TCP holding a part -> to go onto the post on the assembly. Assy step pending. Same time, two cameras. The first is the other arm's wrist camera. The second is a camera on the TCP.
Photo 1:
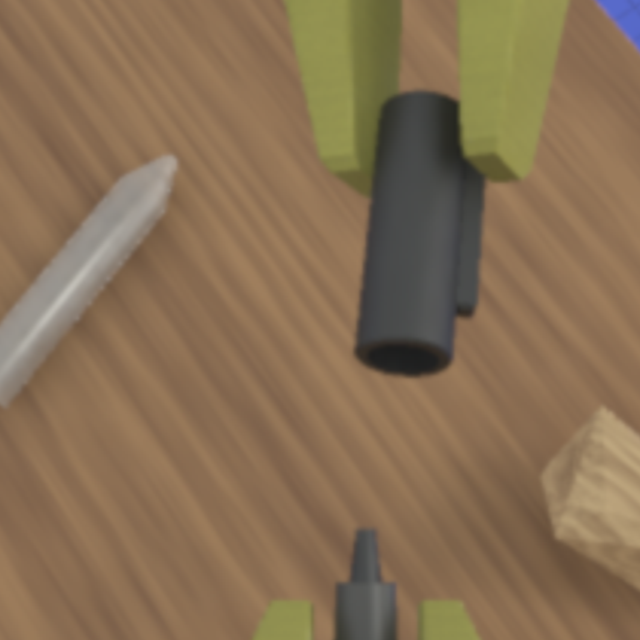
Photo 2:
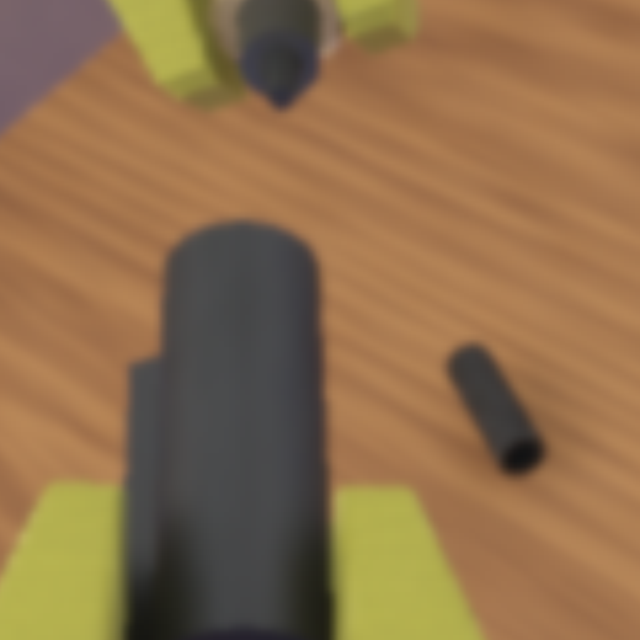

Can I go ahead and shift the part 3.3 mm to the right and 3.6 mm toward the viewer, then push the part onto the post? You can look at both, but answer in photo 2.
Not yet. Swing the part's tail end 16° toward the viewer, pivoting on its leading end. Then make that move, and guide it straight on.
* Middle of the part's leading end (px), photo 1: [403, 359]
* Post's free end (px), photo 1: [365, 529]
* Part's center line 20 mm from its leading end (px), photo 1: [416, 208]
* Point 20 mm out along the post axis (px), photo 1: [365, 351]
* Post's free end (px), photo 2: [281, 99]
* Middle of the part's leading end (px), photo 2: [241, 270]
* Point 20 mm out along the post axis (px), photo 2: [286, 231]
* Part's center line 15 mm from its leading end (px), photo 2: [242, 438]
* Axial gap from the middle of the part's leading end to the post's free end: 19.5 mm
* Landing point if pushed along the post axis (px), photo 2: [241, 138]
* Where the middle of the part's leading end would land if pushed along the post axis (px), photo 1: [404, 529]
